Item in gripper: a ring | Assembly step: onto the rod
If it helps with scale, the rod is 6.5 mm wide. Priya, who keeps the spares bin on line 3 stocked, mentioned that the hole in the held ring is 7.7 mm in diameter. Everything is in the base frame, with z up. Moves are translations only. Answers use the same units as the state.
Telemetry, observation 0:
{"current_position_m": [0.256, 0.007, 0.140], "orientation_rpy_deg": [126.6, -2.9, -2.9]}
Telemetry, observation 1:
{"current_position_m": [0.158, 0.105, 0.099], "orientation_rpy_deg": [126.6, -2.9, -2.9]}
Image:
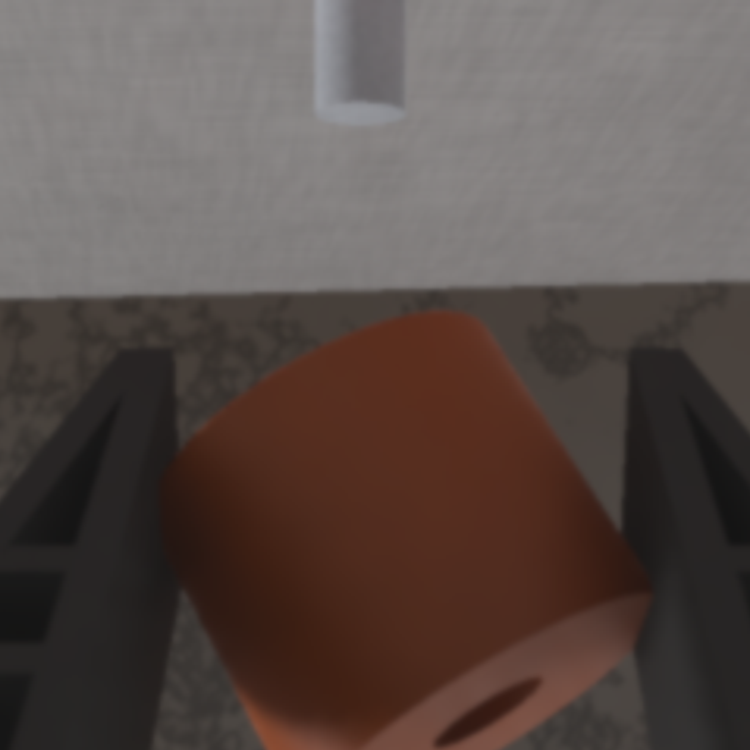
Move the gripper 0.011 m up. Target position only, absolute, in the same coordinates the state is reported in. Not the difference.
[0.158, 0.105, 0.110]
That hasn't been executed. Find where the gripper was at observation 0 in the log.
[0.256, 0.007, 0.140]
